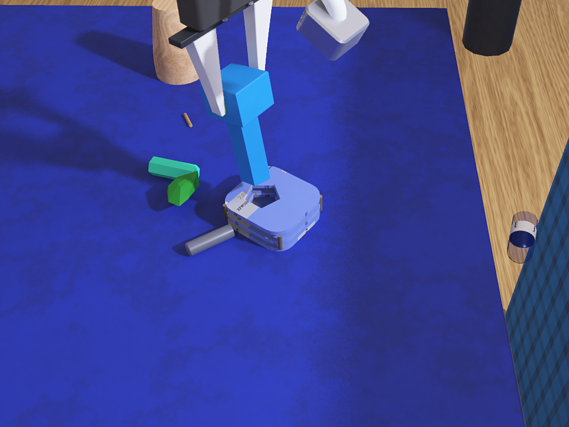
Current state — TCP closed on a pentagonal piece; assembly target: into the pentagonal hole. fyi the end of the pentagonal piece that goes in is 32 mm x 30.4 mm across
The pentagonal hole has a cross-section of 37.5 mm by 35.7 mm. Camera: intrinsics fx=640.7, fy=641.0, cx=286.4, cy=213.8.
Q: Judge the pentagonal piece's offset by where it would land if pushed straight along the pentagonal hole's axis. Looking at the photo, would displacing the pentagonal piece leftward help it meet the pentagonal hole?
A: No
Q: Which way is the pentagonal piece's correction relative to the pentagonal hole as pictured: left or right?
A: Right
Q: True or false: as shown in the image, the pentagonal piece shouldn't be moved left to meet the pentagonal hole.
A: True
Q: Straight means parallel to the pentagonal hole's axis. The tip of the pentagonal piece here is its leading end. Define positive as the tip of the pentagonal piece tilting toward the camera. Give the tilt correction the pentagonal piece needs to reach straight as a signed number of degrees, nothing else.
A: -6
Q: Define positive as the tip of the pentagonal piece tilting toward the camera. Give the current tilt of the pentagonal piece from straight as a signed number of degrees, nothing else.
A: 6
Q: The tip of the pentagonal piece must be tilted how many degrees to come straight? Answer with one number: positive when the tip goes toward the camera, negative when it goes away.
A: -6°
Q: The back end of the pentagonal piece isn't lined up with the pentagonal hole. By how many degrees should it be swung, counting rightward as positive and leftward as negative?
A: +6°
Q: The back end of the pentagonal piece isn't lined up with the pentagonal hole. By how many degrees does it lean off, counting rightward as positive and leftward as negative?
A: -6°
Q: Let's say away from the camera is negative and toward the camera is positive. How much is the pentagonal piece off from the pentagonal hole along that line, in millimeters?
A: -5 mm
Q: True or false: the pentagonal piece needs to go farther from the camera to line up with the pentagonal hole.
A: False
